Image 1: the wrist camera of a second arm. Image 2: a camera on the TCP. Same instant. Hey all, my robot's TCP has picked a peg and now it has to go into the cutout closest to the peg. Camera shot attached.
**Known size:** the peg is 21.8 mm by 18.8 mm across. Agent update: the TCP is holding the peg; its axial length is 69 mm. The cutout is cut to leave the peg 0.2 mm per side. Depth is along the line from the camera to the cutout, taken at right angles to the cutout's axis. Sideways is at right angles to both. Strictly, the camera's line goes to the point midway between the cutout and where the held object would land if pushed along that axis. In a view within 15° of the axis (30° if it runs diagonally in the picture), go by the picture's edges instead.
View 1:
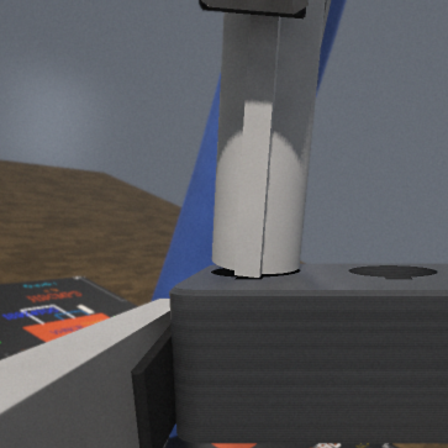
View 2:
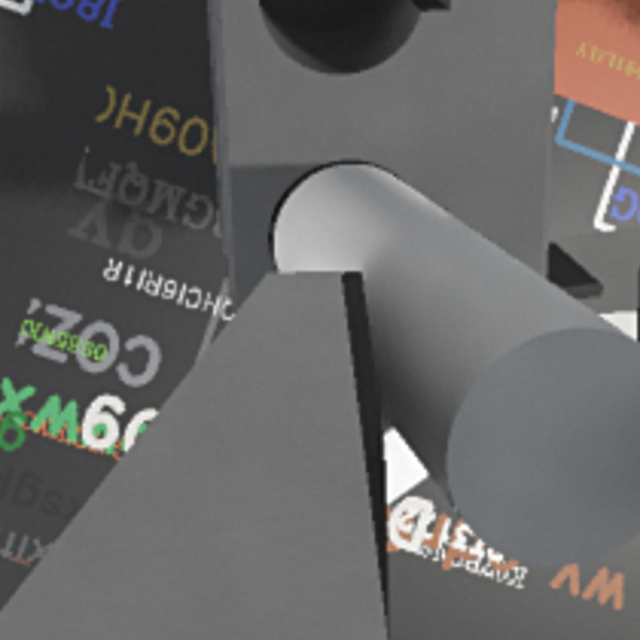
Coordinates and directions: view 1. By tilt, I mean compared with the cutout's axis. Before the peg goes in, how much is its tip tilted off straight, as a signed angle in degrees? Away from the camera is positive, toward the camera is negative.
+7°
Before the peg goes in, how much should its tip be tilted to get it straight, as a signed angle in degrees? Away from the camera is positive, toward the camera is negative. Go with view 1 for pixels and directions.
-7°
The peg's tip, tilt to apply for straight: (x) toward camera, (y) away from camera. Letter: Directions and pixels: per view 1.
x
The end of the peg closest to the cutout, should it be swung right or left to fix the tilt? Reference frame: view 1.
It should be swung right.
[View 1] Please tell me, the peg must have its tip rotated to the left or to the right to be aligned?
To the right.
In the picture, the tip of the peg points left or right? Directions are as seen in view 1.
left
